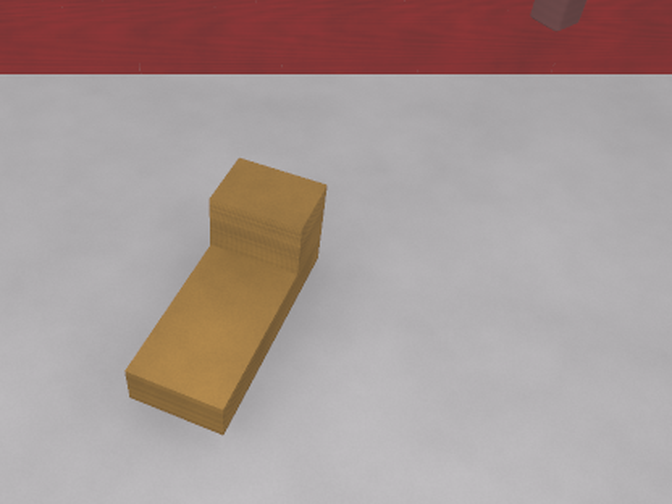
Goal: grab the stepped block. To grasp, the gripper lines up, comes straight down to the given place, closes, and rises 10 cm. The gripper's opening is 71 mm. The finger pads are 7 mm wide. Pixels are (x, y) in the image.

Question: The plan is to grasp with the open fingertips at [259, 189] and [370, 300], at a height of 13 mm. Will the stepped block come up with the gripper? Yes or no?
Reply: No
